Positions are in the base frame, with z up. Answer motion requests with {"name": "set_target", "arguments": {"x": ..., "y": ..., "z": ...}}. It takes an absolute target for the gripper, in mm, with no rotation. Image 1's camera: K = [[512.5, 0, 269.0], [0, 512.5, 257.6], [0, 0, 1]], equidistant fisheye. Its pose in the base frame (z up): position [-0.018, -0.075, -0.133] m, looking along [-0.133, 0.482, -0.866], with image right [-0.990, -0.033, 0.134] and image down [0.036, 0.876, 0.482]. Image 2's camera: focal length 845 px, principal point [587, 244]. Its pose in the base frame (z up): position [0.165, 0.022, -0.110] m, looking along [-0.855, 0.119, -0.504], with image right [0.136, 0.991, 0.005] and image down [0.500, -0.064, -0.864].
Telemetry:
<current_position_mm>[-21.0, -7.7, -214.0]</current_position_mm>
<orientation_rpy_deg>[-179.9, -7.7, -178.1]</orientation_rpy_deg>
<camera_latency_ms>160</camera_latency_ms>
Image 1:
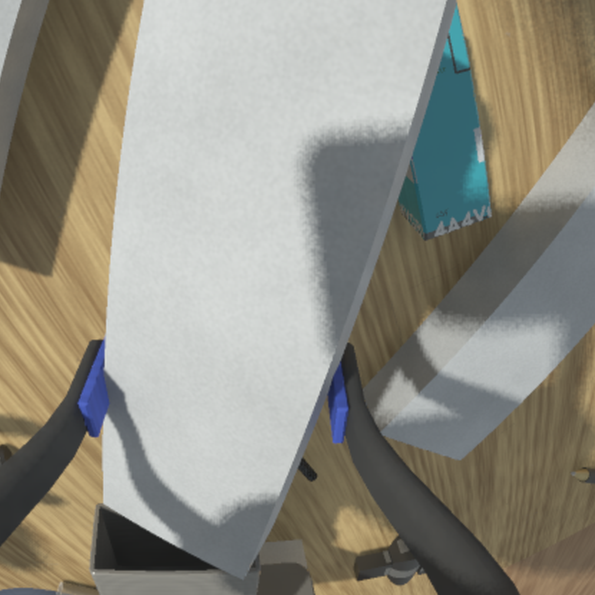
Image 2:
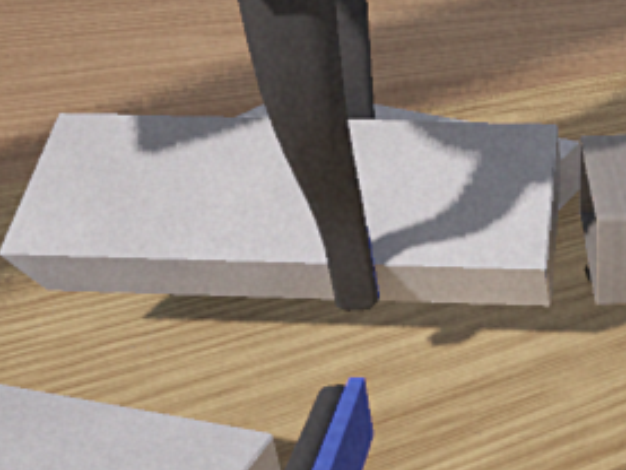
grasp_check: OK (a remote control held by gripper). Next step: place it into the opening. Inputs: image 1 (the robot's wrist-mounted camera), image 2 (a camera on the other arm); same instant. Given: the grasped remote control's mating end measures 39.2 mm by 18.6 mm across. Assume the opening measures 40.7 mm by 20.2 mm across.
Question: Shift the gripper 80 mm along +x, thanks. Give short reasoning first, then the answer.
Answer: Now at [-21.0, -7.7, -214.0]
Move by [80.0, 0.0, 0.0]
x: -21.0 + 80.0 = 59.0
y: -7.7 + 0.0 = -7.7
z: -214.0 + 0.0 = -214.0
Answer: {"name": "set_target", "arguments": {"x": 59.0, "y": -7.7, "z": -214.0}}

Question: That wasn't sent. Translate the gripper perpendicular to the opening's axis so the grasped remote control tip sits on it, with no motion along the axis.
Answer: {"name": "set_target", "arguments": {"x": -16.8, "y": -7.9, "z": -212.4}}
